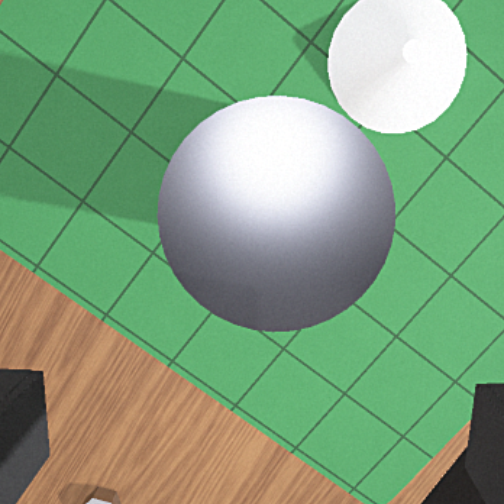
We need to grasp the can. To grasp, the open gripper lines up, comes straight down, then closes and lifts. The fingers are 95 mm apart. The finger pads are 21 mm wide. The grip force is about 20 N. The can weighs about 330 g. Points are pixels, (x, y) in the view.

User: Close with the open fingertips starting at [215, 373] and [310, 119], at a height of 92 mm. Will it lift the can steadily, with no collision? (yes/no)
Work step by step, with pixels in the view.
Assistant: Way in: a finger hits the can at [282, 99].
Answer: no
